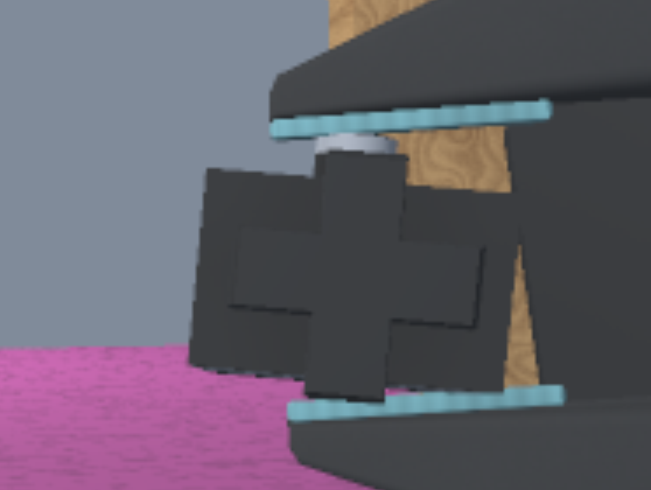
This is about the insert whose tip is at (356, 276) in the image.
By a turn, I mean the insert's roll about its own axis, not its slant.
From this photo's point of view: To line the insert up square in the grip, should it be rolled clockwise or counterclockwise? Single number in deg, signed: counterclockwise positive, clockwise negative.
9
